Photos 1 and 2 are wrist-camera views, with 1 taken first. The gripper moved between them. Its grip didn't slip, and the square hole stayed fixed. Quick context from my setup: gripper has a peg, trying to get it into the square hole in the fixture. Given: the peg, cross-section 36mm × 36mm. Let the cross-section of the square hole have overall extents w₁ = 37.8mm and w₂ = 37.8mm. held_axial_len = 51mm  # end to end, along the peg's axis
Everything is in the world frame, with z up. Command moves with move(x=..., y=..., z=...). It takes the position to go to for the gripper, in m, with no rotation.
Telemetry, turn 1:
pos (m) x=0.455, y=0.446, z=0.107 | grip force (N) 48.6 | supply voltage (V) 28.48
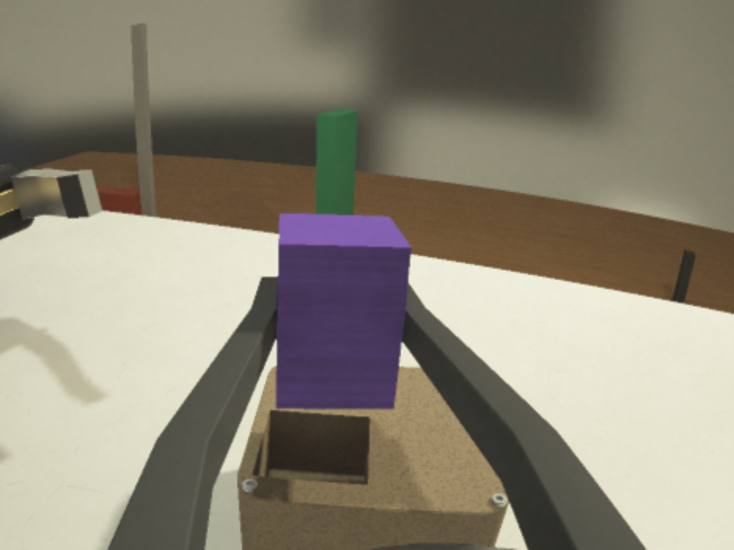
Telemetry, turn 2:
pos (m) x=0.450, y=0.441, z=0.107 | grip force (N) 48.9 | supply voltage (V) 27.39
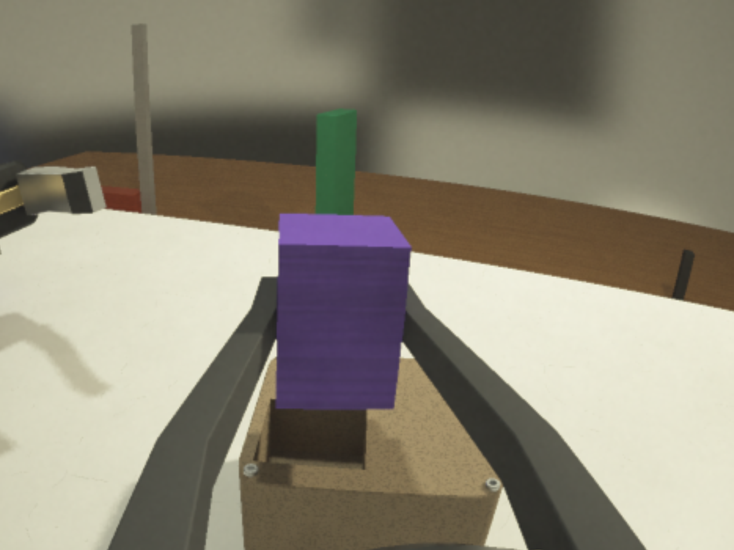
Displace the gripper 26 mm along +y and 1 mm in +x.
move(x=0.451, y=0.467, z=0.107)
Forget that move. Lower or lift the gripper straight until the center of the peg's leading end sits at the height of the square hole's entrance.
move(x=0.450, y=0.441, z=0.081)
